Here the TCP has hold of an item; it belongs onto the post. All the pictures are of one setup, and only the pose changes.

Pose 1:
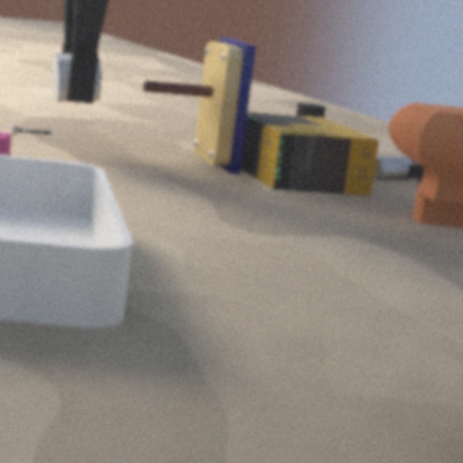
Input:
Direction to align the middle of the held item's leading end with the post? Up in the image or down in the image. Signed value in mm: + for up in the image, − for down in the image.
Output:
-2.4

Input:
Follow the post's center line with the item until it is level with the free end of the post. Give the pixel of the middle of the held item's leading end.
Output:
(144, 81)

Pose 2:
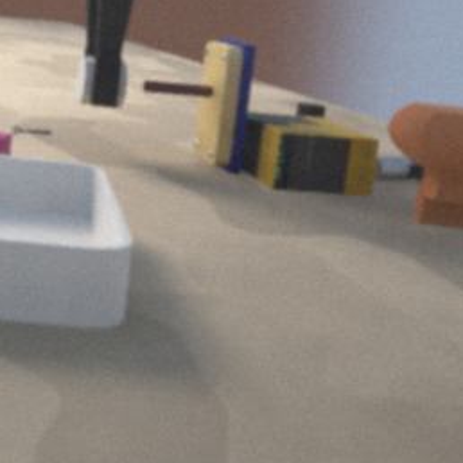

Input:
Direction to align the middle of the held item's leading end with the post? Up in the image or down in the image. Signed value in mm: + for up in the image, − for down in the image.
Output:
0.0

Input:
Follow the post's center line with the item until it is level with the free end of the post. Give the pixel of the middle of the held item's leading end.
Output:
(143, 85)

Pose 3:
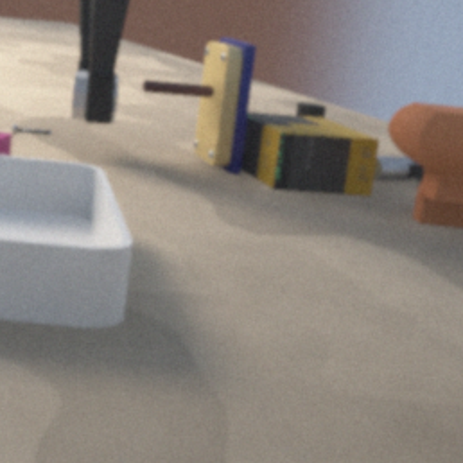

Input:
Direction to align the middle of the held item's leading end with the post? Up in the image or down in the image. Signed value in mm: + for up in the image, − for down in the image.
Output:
8.2

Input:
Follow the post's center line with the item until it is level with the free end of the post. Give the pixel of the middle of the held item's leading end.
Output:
(141, 101)
